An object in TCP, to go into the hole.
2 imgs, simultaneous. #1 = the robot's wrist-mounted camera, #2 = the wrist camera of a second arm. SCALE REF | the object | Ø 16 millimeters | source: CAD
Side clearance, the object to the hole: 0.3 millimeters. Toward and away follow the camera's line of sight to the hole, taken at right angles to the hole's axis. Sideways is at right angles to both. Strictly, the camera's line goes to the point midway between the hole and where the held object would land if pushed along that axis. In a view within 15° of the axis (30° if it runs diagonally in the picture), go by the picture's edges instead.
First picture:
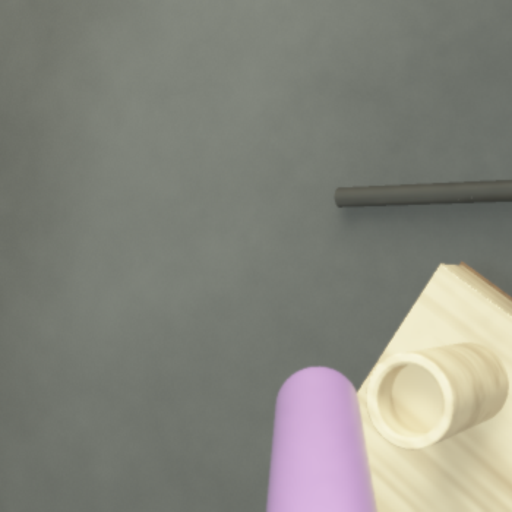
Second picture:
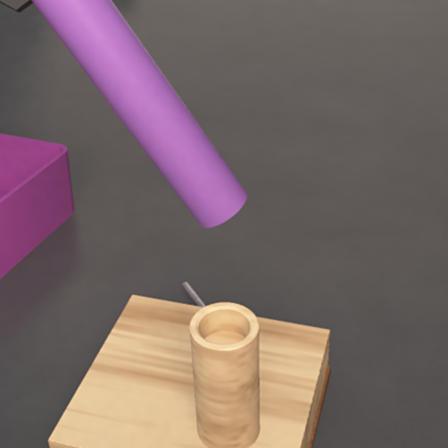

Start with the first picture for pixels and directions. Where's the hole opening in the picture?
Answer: (407, 401)
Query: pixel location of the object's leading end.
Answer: (317, 408)
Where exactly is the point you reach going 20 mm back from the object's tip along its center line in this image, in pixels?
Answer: (319, 452)
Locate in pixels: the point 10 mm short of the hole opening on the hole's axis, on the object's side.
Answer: (391, 406)
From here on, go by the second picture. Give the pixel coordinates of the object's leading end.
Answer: (222, 208)
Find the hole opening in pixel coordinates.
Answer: (224, 324)
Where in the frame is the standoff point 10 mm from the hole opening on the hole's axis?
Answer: (223, 300)
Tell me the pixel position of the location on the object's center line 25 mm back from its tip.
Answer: (173, 139)
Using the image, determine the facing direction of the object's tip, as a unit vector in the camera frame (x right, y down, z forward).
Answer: [0.55, 0.74, 0.38]
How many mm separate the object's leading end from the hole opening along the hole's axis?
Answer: 47.2 mm
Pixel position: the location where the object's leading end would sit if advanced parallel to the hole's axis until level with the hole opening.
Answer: (227, 332)
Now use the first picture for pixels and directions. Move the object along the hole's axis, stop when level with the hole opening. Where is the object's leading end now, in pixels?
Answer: (408, 384)
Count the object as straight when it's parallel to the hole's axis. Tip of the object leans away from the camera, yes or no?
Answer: Yes
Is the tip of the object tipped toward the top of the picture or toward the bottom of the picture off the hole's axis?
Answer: up
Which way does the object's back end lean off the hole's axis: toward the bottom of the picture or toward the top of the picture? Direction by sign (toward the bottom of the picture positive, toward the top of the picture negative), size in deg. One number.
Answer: 21
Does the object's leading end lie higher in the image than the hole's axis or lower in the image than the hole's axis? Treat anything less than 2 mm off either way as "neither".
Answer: higher
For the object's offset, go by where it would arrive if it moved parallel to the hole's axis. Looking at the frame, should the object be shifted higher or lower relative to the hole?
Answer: Lower
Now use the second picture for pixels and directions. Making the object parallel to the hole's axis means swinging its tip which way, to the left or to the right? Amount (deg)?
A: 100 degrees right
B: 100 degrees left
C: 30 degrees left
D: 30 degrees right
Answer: C
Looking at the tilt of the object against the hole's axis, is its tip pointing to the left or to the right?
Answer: right
